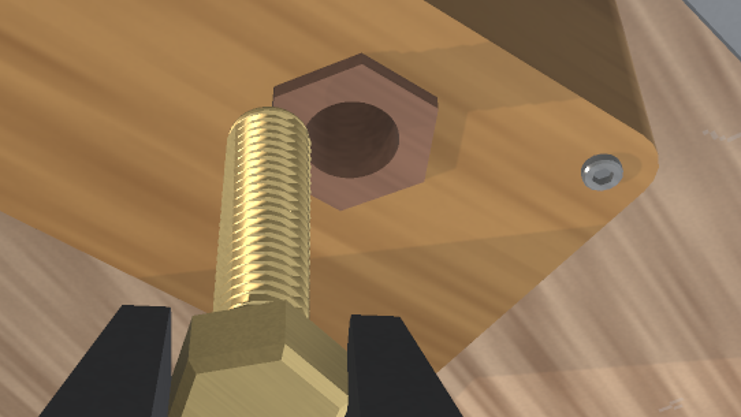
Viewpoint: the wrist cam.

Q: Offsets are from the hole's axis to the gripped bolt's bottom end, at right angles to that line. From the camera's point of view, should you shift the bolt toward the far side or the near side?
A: The far side
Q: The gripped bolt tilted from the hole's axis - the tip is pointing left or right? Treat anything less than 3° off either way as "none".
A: none
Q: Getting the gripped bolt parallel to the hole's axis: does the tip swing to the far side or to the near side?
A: near side
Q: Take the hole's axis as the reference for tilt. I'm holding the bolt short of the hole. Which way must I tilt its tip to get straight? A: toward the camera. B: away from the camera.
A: A
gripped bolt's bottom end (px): (268, 140)
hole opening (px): (350, 140)
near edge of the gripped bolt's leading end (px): (267, 105)
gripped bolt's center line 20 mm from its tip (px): (263, 268)
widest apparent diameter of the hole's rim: 97 px
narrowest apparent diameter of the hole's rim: 76 px
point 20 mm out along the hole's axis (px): (356, 280)
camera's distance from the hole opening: 14.9 cm
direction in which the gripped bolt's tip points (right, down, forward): [0.06, -0.61, 0.79]
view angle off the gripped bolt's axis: 32°
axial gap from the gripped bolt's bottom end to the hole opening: 5 mm
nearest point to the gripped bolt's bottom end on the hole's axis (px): (352, 172)
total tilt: 6°
